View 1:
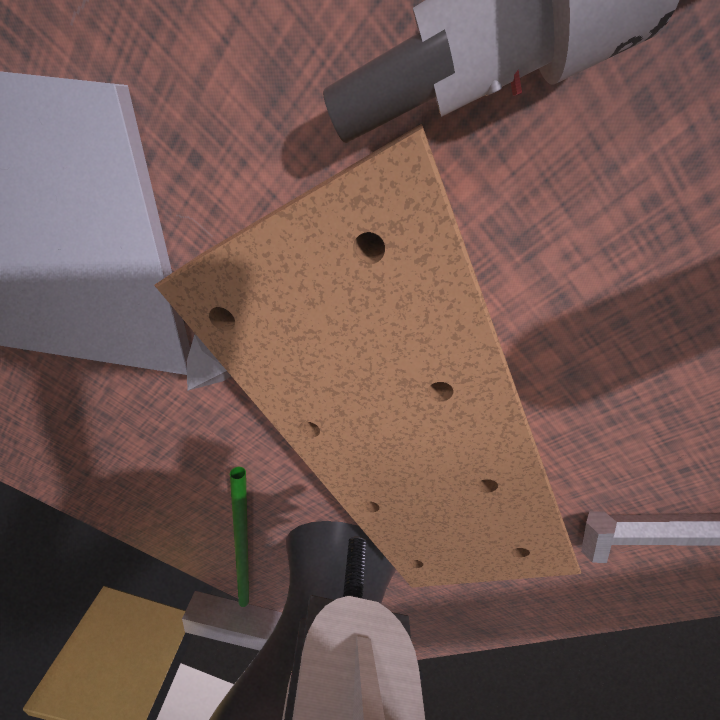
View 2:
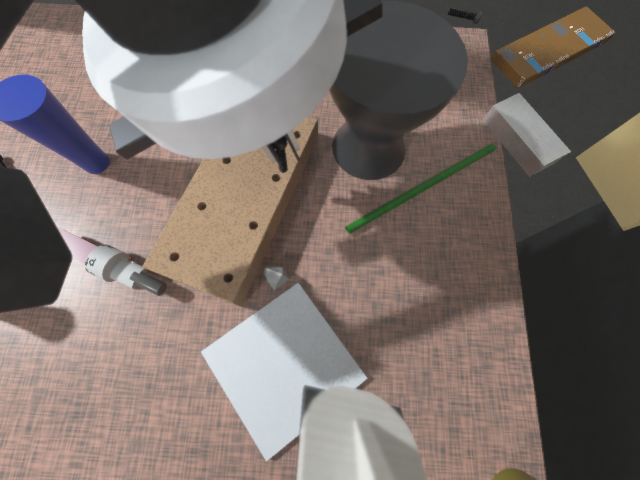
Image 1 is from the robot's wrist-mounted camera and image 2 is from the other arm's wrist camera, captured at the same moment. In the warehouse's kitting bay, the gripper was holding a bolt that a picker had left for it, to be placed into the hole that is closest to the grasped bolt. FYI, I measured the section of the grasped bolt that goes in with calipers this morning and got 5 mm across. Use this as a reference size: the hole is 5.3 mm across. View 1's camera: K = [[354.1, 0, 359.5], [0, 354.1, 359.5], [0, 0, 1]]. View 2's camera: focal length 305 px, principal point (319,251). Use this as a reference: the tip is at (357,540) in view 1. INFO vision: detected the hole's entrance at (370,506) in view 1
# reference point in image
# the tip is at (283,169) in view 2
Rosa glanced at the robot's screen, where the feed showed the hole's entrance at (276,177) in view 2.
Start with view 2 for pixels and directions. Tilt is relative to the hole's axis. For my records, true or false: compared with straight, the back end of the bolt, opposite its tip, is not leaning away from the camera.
False
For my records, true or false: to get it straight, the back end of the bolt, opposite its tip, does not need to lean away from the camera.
True
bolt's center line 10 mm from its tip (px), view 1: (354,581)
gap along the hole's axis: 7.5 mm
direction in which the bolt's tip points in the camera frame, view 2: [-0.02, 0.35, 0.94]
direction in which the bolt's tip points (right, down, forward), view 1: [0.08, -0.62, 0.78]
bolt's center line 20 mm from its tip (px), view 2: (280,145)
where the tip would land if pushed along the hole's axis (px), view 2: (284,176)
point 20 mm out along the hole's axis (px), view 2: (271,158)
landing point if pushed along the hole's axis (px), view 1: (361,514)
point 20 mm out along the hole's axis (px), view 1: (360,584)
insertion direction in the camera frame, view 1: [0.13, -0.57, 0.81]
